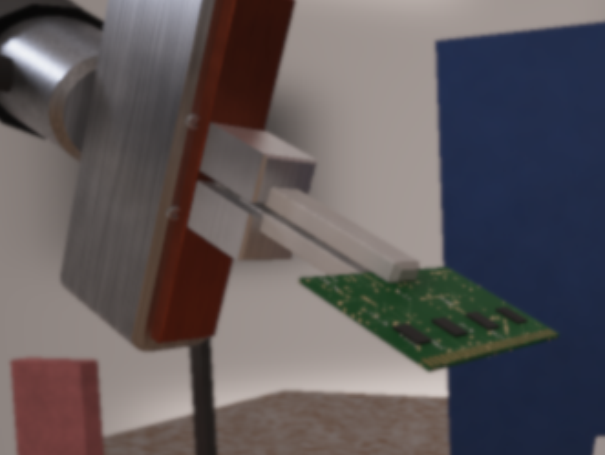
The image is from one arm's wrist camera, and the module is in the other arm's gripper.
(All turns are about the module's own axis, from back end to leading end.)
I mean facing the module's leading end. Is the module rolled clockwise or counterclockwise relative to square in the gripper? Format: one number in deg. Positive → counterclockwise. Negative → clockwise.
2
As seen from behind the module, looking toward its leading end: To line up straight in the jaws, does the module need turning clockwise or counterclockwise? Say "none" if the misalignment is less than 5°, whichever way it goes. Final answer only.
none
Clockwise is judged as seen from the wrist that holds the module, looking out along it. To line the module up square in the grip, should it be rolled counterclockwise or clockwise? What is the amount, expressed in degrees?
2° counterclockwise
